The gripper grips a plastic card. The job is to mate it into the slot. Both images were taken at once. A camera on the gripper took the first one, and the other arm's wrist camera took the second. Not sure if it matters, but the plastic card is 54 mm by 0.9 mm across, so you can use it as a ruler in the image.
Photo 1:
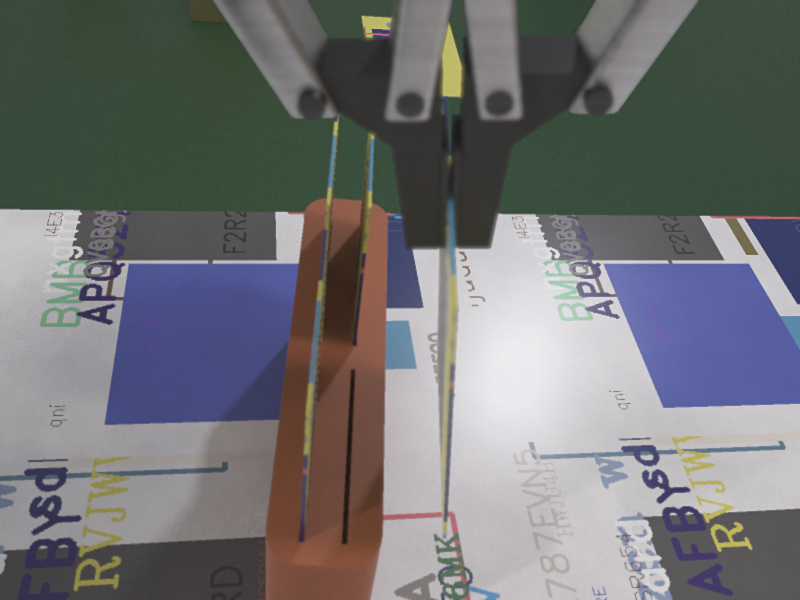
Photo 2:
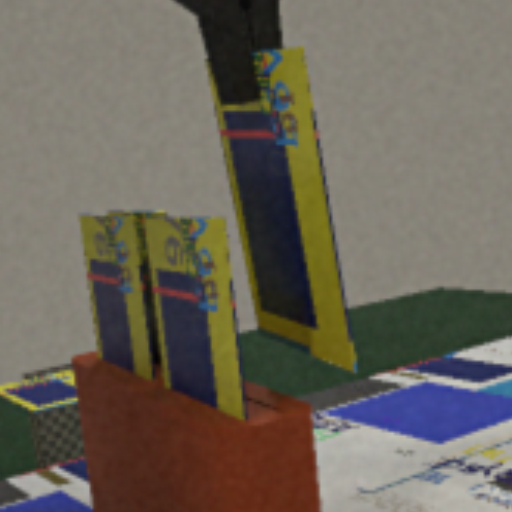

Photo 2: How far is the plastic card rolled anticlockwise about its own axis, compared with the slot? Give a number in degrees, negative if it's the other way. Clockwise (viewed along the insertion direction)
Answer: 0

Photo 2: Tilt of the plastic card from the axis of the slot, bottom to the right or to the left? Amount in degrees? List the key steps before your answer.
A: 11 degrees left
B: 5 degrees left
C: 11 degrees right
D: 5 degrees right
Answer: Bottom at [304, 351]
50 mm back along its center line: [273, 185]
If it were straight, that would be at [287, 180]
The difference has a component of 14.4 px to the left
At about 3.57 px/mm, that's 14.4 / 3.57 = 4.0 mm
Its top leans asin(4.0 / 50) = 5° that way, so its bottom points to the right
So: D

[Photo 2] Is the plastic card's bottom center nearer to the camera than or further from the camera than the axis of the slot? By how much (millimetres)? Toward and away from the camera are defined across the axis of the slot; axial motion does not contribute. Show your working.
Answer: Photo 2: bottom at [304, 351], slot at [235, 393]
Photo 1: bottom at [441, 439], slot at [349, 449]
Let g be the gap along the axis, d the offset away from photo 2's camera, and s the offset to the right in photo 2
s ≈ 20.9 mm
In photo 2 it looks 9.9 mm out along the axis: 0.97 g + 0.24 d - 0.01 s = 9.9
In photo 1 it looks 5.0 mm out along the axis: 0.57 g + 0.75 d - 0.33 s = 5.0
Solving: g = 8.0 mm, d = 9.8 mm
So: 9.8 mm further

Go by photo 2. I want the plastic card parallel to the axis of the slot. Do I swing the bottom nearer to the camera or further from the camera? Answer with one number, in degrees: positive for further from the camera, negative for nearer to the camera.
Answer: -8

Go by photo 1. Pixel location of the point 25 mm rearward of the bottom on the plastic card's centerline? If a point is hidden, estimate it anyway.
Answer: [443, 384]

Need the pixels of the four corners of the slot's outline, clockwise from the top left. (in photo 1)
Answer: [350, 371], [355, 371], [347, 540], [341, 540]

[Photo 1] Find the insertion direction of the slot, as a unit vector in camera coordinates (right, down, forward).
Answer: [-0.11, 0.69, 0.71]

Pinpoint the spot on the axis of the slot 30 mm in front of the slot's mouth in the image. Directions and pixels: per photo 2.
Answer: [223, 289]

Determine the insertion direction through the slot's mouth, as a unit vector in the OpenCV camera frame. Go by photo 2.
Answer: [0.10, 0.98, 0.16]

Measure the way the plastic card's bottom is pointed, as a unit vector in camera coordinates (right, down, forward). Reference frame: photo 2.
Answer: [0.18, 0.94, 0.29]

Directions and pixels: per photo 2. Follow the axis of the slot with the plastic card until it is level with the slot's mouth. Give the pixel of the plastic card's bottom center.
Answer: [306, 378]

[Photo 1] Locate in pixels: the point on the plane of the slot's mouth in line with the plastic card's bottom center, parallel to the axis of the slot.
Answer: [436, 456]
